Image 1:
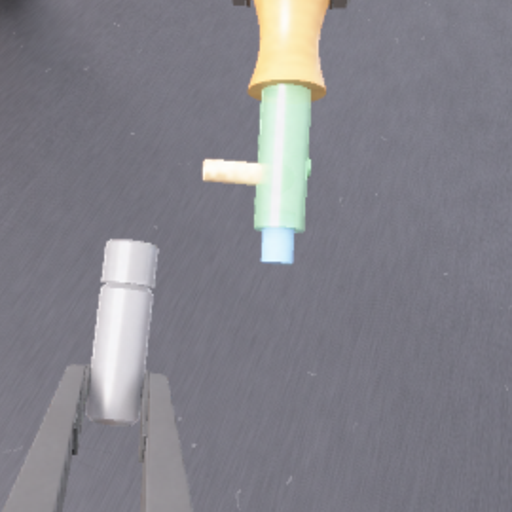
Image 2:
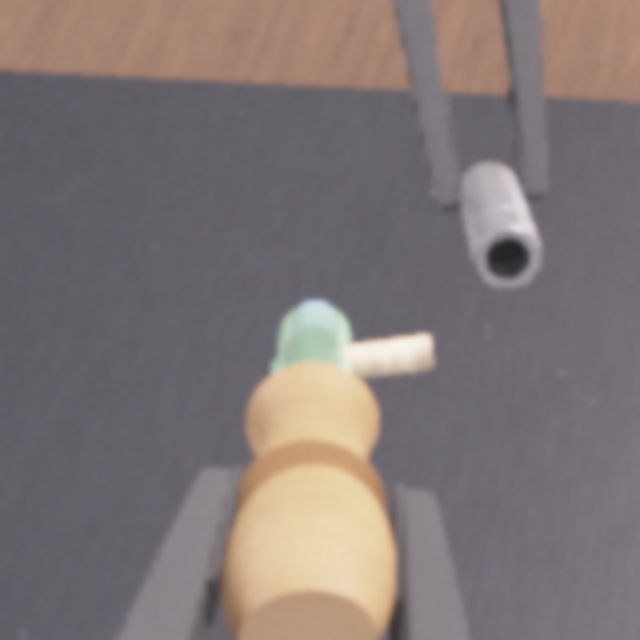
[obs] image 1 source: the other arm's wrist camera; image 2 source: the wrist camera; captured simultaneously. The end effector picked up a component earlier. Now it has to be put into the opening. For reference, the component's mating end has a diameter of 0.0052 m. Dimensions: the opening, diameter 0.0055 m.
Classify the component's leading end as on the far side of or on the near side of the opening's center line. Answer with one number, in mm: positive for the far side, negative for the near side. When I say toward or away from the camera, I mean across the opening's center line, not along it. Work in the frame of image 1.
+7.6

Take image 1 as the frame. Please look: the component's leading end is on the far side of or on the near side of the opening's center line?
far side

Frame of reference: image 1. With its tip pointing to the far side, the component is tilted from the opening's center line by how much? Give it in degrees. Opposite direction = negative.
+3
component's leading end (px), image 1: (276, 263)
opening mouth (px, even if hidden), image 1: (132, 243)
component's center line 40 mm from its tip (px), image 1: (289, 32)
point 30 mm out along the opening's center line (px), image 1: (153, 65)
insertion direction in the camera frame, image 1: [-0.11, 0.98, -0.14]
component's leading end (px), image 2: (315, 320)
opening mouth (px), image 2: (508, 258)
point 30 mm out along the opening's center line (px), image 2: (539, 365)
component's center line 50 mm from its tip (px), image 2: (310, 528)
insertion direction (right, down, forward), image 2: [0.00, -0.36, 0.93]
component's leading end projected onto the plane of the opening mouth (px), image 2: (315, 319)
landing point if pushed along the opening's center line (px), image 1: (276, 264)

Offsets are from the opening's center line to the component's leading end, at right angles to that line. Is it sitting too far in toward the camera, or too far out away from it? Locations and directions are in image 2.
Too far out away from it

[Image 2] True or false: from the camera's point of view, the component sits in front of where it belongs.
False
